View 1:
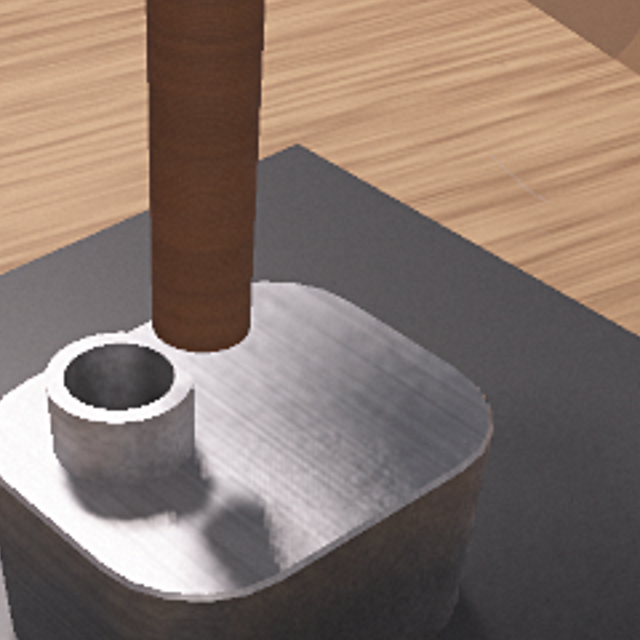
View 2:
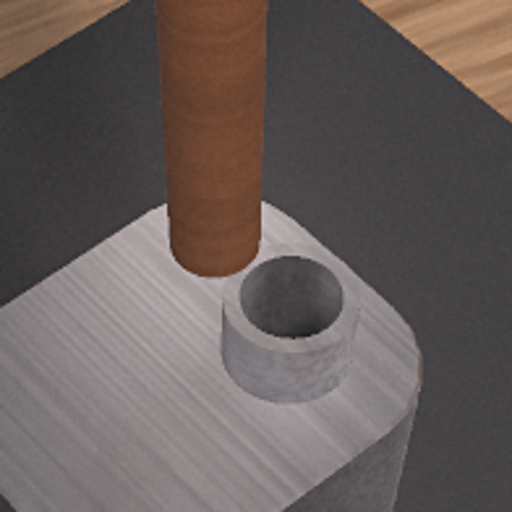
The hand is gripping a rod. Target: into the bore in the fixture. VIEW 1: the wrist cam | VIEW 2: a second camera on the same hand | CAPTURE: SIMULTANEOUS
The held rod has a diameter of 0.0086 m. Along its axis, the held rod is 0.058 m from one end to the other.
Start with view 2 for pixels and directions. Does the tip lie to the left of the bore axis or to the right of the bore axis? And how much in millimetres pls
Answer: left, 8 mm
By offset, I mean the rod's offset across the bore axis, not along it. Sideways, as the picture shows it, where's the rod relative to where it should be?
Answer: Too far left
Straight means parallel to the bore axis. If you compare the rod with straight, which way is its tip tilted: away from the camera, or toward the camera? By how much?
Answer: Away from the camera, 1.9 degrees
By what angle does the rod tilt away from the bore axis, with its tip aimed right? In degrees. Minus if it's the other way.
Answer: +1.1
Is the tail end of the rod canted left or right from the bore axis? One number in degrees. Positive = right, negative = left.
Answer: -1.1
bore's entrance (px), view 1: x=119, y=376
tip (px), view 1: x=201, y=325
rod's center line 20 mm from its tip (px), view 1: x=204, y=65
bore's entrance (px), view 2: x=291, y=296
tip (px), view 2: x=214, y=241
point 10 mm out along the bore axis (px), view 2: x=299, y=207
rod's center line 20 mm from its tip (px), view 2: x=211, y=31
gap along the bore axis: 6 mm
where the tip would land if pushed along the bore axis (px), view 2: x=214, y=288
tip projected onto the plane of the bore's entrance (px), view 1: x=201, y=382
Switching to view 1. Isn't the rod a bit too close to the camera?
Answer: Yes
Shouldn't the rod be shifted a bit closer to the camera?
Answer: No
